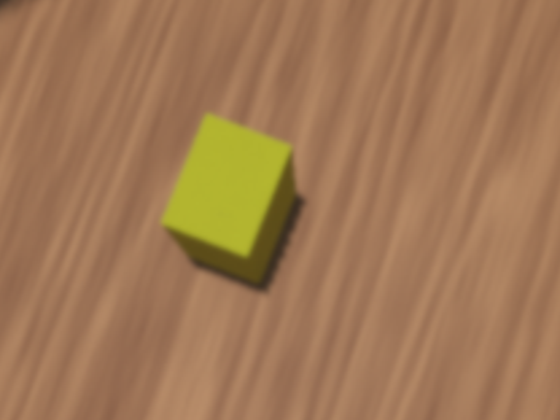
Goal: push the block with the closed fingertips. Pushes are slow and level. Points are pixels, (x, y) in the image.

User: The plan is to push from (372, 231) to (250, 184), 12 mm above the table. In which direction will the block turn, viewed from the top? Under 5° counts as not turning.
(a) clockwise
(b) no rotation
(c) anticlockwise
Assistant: c
